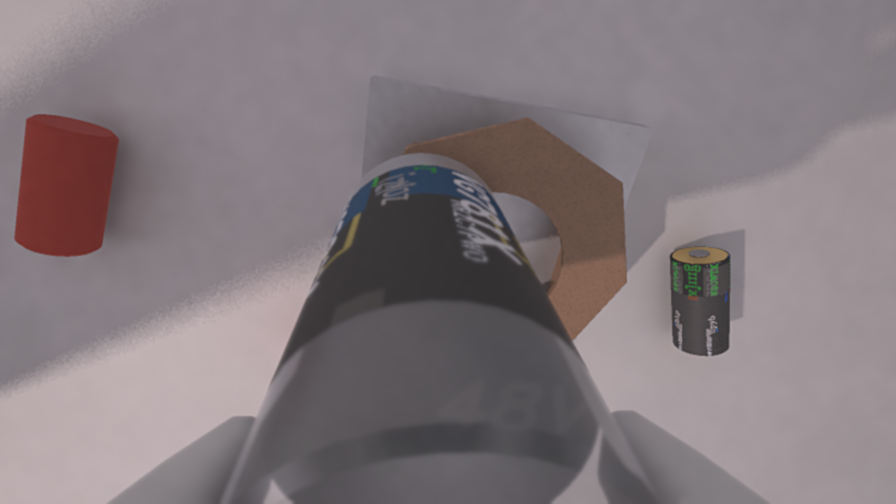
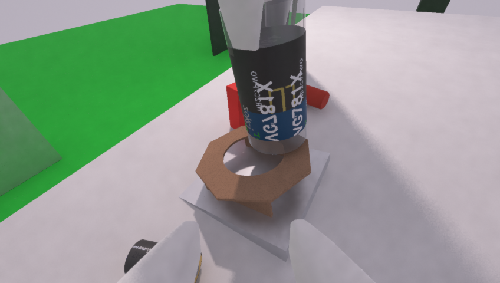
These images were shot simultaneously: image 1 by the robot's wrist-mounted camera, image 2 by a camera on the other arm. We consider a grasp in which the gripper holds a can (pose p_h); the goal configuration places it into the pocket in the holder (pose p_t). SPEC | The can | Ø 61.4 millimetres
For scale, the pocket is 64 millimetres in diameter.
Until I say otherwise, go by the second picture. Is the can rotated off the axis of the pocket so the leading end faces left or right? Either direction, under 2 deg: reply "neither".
neither
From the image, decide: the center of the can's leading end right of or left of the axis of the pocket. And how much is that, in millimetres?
right, 27.4 mm
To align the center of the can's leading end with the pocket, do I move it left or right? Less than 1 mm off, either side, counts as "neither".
left
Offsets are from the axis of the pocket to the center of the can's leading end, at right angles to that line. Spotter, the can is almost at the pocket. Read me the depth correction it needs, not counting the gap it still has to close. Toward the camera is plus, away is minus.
+17.7 mm
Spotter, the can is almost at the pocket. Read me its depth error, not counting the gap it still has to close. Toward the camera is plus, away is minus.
-17.7 mm
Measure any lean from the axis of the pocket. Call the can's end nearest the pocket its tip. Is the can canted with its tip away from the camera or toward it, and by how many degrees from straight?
Tip away from the camera, 2°
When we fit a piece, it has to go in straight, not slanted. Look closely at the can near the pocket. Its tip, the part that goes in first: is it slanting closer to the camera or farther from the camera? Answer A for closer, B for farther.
B
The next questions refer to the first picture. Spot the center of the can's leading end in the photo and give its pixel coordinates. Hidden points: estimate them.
(422, 229)
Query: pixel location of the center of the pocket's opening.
(487, 264)
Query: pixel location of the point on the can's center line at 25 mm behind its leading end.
(423, 258)
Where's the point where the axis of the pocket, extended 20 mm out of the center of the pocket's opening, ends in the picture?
(493, 289)
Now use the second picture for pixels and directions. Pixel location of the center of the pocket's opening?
(253, 152)
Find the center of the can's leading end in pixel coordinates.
(277, 136)
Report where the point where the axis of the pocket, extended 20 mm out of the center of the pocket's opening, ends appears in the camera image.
(250, 137)
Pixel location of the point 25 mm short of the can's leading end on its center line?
(274, 116)
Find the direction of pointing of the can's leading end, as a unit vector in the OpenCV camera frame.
[0.17, 0.77, 0.62]
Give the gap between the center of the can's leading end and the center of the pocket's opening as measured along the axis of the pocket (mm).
3.7 mm
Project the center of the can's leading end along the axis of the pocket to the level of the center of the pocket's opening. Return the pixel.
(277, 139)
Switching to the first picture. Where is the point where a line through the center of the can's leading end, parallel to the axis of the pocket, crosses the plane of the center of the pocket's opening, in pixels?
(422, 226)
